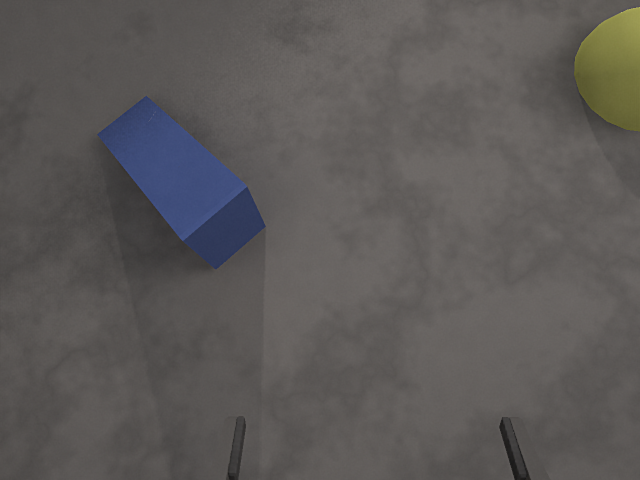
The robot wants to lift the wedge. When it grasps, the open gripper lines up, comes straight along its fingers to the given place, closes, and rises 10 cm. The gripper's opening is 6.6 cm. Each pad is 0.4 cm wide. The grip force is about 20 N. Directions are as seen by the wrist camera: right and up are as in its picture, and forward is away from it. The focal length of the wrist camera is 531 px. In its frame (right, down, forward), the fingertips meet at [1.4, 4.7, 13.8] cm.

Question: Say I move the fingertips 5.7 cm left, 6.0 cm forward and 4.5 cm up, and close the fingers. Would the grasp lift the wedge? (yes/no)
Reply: no

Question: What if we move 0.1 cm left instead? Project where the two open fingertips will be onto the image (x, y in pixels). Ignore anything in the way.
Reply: [240, 420] and [494, 421]
